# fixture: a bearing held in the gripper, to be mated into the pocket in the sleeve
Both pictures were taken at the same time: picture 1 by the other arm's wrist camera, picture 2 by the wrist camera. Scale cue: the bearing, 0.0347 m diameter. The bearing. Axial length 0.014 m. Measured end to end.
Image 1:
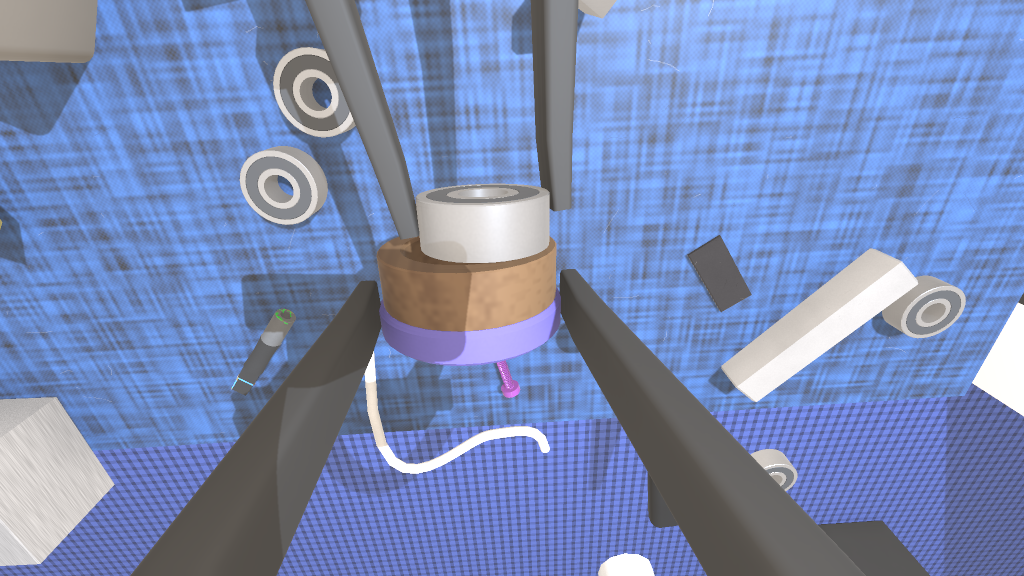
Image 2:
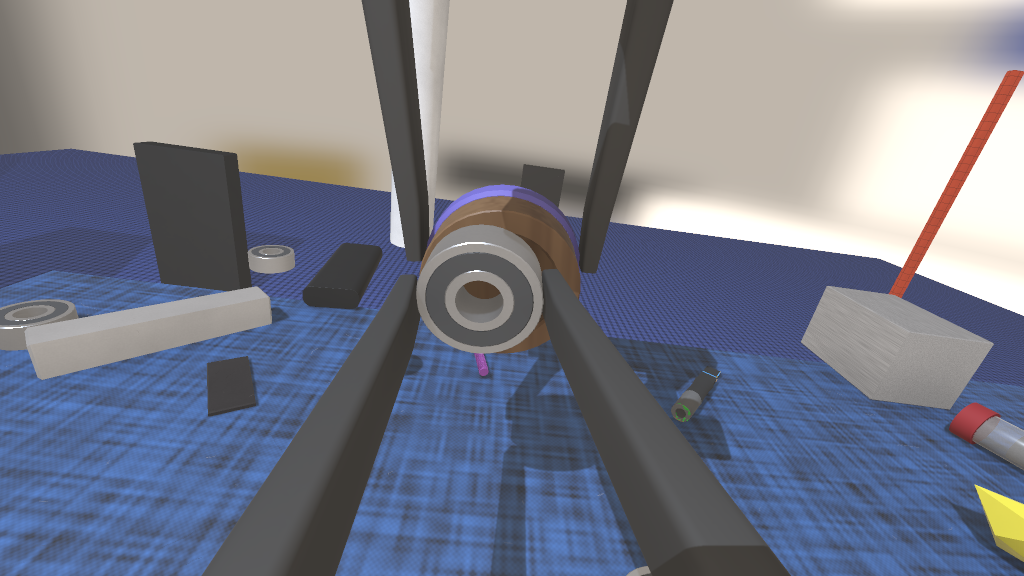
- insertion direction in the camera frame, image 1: [0.03, 0.93, 0.37]
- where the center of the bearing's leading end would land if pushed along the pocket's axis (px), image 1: (485, 246)
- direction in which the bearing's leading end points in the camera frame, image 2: [0.03, -0.47, 0.88]
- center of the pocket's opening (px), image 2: (499, 288)
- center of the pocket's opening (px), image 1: (468, 243)
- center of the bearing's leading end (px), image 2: (483, 279)
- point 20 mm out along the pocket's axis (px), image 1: (463, 170)
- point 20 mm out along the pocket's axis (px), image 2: (495, 324)
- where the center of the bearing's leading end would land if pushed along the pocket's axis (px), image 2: (484, 278)
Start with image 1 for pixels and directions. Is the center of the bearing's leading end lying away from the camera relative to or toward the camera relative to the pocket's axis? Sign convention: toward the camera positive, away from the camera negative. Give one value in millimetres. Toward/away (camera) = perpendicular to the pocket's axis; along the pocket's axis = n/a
3.0
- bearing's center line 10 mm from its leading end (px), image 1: (483, 206)
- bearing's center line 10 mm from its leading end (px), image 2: (480, 296)
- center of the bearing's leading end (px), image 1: (485, 243)
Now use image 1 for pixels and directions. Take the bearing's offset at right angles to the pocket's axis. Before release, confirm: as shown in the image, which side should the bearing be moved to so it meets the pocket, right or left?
Left
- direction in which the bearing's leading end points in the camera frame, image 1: [0.03, 0.93, 0.37]
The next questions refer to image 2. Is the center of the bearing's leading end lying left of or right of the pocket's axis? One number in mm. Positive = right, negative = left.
-5.1
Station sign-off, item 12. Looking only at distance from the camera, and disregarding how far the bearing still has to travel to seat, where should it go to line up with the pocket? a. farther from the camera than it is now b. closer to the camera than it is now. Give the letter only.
a
